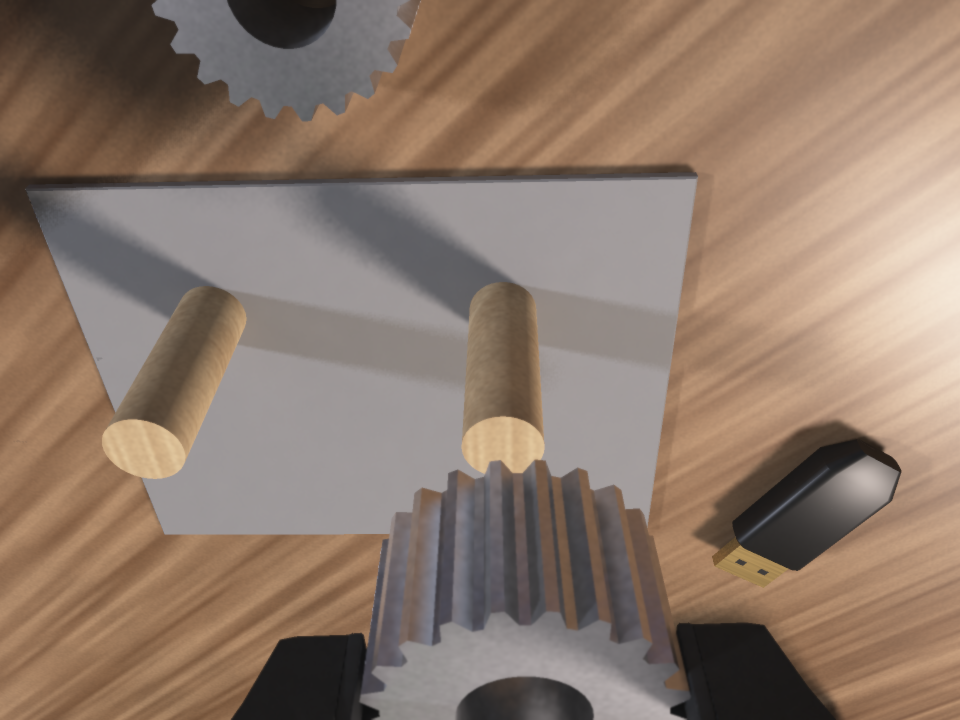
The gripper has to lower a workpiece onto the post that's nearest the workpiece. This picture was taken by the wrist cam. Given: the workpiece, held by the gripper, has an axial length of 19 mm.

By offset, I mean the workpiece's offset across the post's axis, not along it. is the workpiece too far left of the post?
no
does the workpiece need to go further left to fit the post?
yes
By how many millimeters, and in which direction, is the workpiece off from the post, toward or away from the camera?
4 mm toward the camera
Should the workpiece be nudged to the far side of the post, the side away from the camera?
Yes
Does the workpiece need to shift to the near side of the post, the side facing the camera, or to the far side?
far
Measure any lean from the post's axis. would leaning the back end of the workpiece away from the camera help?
yes
